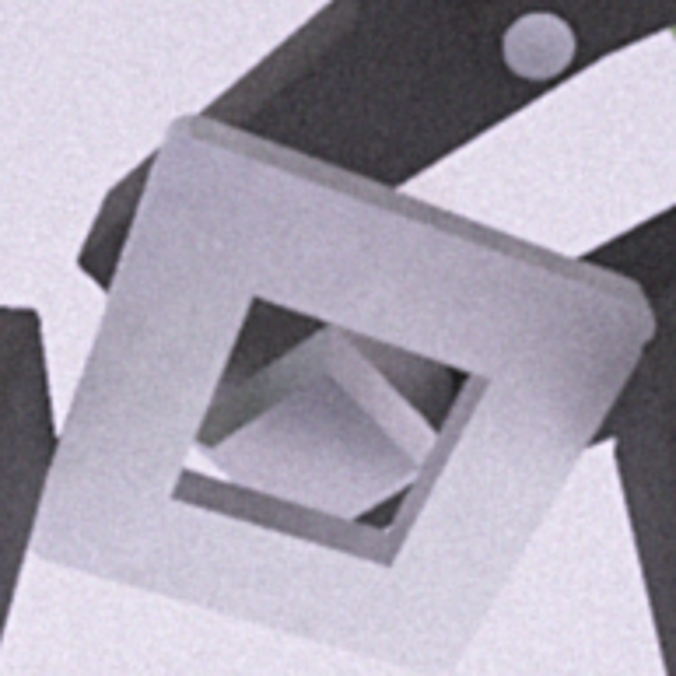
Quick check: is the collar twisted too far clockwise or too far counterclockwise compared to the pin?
counterclockwise
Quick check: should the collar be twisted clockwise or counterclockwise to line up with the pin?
clockwise
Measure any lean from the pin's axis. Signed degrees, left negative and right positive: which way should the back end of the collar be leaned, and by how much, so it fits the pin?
-1.8°
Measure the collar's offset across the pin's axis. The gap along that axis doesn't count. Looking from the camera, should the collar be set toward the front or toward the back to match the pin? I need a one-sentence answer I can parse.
It should be set toward the back.
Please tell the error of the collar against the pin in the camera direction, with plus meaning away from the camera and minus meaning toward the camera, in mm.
-10.4 mm
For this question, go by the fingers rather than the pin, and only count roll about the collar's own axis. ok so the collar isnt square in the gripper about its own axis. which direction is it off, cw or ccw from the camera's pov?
cw
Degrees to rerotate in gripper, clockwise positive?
-21.2°
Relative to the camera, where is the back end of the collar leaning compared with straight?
Toward the camera
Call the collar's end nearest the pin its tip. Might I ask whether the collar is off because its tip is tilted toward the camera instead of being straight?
No
